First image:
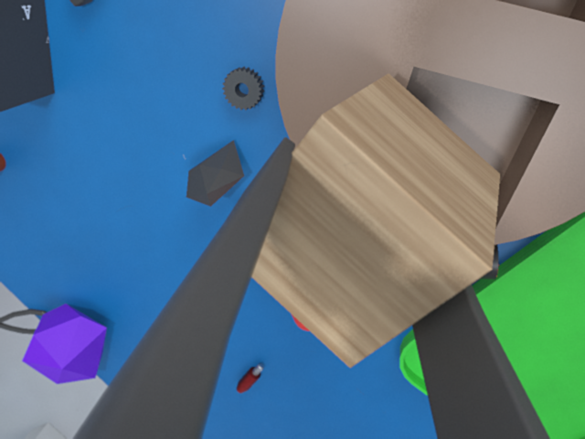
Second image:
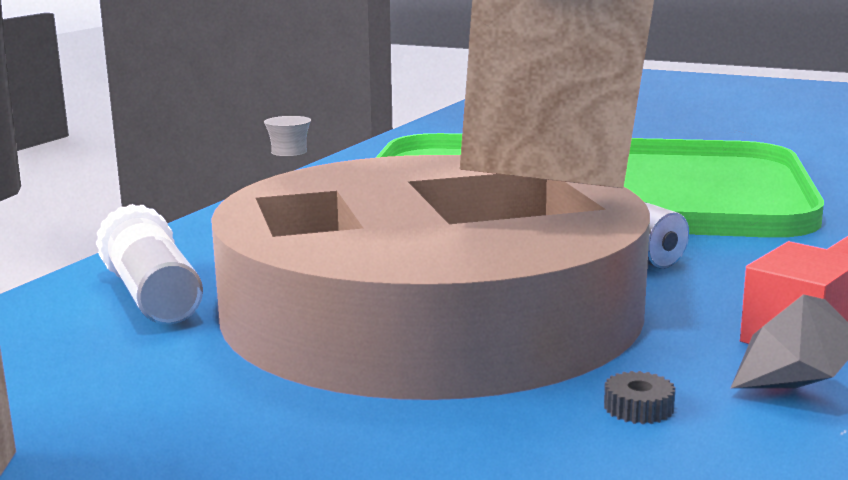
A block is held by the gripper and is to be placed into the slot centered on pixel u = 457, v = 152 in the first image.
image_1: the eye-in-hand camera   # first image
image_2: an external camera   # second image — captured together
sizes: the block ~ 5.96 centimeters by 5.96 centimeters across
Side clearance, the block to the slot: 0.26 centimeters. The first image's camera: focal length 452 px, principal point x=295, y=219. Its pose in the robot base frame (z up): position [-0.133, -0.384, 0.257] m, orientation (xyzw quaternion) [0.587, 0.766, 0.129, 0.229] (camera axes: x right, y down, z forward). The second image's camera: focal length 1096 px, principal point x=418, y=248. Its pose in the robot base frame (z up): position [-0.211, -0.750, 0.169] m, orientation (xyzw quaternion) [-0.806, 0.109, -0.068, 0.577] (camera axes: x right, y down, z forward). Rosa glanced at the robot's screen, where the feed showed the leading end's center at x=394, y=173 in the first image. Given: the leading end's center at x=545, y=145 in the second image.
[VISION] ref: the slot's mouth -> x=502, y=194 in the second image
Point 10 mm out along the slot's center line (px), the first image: x=459, y=160
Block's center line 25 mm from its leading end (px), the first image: x=380, y=194
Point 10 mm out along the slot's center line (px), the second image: x=502, y=171
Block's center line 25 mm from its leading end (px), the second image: x=552, y=85
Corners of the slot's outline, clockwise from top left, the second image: x=407, y=181, x=547, y=169, x=606, y=209, x=449, y=224
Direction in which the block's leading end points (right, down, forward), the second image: [-0.05, 0.86, 0.51]
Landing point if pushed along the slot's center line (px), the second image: x=544, y=211
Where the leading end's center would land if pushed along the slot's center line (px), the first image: x=394, y=152
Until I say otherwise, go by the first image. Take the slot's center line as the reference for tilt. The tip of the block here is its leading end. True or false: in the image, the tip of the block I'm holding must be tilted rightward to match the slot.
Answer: False
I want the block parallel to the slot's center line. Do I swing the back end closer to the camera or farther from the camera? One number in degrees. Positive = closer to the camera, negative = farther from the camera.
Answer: -5
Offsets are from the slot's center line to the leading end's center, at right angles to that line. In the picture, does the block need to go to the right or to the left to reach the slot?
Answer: It needs to go to the right.
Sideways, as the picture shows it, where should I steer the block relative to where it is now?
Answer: Further right
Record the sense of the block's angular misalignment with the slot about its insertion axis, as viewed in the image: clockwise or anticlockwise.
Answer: clockwise
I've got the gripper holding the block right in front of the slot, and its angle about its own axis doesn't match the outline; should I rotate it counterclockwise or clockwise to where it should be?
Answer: Rotate it 24° counterclockwise.
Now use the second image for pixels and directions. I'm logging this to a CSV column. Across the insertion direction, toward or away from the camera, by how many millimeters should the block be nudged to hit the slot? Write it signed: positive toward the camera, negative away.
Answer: -23.3
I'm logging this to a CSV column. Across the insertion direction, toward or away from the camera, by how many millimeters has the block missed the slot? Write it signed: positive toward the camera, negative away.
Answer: 23.3
